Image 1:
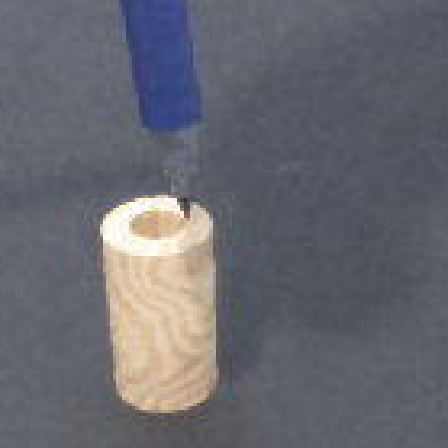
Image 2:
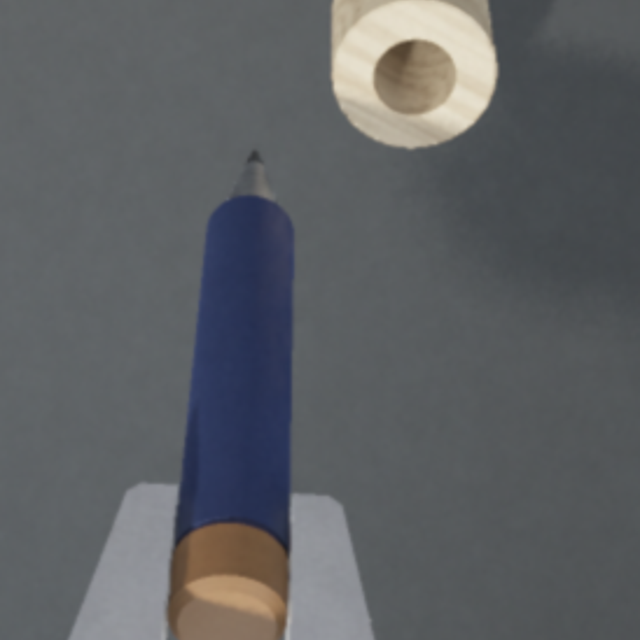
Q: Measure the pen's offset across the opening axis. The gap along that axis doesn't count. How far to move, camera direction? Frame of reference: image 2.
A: 3.2 mm toward the camera.
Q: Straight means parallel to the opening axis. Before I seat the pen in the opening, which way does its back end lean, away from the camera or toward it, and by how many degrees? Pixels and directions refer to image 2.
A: Toward the camera, by 5 degrees.
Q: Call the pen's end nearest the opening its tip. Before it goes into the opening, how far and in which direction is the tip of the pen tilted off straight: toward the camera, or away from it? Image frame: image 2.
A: 5° away from the camera
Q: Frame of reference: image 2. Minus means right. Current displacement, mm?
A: 21.6 mm
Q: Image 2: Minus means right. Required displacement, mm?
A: -21.6 mm
